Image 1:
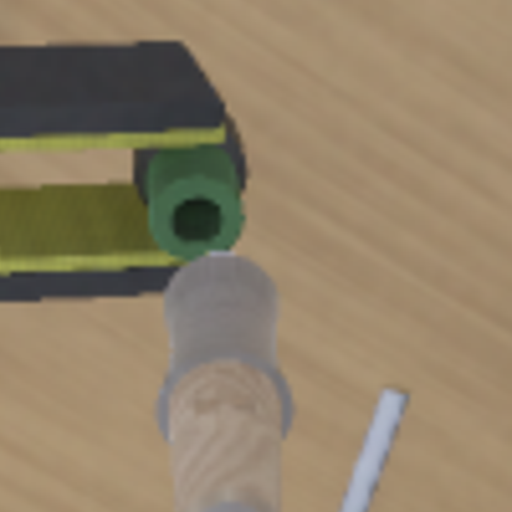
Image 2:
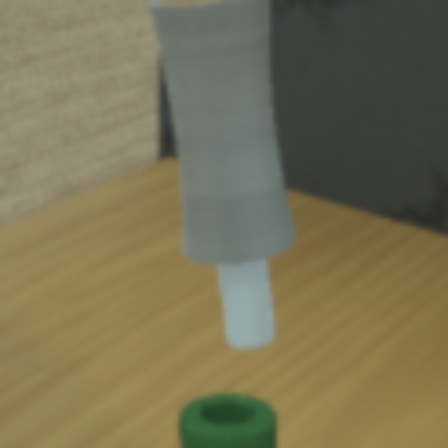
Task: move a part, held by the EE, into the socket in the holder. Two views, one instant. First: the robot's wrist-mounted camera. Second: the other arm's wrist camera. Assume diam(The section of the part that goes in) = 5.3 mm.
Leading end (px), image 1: [220, 271]
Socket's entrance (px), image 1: [197, 221]
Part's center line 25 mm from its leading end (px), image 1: [223, 357]
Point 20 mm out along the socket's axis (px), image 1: [208, 302]
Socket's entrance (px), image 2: [228, 412]
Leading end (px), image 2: [251, 338]
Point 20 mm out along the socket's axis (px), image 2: [228, 238]
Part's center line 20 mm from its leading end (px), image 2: [228, 163]
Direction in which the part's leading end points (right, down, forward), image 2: [0.10, 0.89, 0.44]
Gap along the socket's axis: 8.1 mm
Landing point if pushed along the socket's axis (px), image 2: [250, 404]
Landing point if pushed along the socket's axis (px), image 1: [215, 239]
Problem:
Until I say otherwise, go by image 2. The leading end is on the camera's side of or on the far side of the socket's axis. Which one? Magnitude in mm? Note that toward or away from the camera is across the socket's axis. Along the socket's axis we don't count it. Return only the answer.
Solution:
2.0 mm to the far side
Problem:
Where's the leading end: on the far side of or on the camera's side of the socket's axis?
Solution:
Far side
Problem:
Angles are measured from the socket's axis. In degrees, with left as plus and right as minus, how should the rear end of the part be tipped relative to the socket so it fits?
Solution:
-7°
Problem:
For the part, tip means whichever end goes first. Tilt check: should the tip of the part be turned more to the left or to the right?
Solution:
left
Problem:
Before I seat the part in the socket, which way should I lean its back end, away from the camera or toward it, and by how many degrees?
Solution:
Away from the camera, by 3 degrees.
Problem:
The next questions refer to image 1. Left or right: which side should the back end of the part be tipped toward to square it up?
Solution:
Right
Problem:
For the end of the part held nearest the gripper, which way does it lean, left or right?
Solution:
left
